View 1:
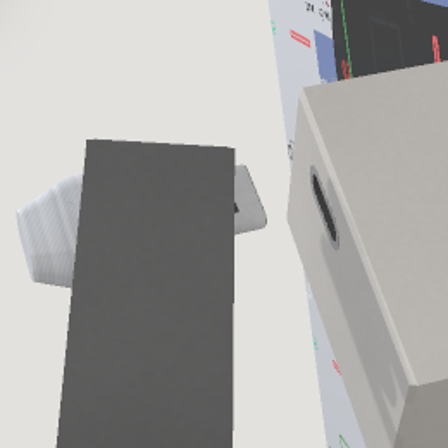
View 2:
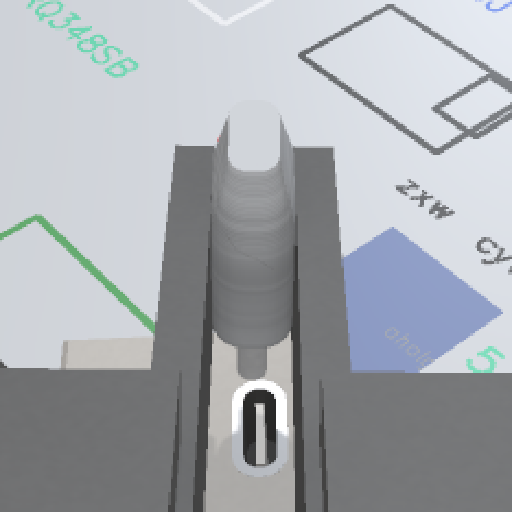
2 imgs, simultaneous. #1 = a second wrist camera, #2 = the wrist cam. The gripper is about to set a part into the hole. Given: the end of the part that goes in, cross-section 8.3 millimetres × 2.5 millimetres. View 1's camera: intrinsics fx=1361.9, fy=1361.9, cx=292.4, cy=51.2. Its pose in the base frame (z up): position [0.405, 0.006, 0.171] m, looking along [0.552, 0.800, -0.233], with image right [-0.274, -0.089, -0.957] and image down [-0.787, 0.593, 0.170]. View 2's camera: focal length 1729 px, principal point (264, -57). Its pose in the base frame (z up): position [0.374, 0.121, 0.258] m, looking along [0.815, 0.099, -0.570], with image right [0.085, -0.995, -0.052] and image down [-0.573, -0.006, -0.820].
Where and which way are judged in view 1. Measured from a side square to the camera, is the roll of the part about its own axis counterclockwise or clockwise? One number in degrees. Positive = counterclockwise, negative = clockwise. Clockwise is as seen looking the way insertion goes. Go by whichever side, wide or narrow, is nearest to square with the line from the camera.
33
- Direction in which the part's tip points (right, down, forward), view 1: [0.93, -0.17, 0.31]
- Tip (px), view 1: (255, 195)

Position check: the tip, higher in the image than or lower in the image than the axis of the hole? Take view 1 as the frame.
Higher

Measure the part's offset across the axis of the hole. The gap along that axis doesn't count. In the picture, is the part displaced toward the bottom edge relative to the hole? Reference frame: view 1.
No
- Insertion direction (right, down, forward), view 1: [0.96, -0.17, 0.23]
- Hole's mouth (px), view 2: (259, 427)
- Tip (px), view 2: (252, 343)

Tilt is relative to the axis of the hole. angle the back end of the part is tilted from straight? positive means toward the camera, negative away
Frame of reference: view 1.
+5°

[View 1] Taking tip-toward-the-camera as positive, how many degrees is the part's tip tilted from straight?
-5 degrees
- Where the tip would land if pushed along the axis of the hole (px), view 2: (256, 396)
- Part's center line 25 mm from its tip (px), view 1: (30, 244)
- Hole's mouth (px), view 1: (324, 207)

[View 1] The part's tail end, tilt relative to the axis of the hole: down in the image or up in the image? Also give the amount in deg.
Down, 1°

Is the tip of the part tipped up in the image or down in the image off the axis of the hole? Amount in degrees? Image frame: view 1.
Up, 1°

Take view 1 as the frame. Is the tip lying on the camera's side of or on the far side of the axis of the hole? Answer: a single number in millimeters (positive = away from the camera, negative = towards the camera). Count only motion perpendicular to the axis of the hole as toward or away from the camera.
2.2

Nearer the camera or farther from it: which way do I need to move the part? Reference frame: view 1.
Nearer the camera.
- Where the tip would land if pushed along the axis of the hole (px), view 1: (314, 183)
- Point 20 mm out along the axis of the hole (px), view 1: (145, 244)
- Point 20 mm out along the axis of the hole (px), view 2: (246, 266)
